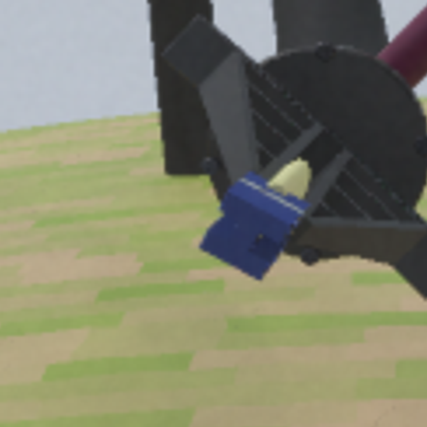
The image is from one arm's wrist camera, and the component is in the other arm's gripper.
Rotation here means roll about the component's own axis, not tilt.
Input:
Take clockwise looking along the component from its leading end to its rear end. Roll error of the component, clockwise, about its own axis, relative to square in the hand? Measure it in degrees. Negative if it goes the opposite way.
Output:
-15
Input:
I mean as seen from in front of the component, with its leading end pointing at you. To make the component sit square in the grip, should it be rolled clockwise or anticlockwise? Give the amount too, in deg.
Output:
clockwise, 15°
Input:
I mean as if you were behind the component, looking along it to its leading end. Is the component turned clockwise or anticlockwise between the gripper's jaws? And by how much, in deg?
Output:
clockwise, 15°
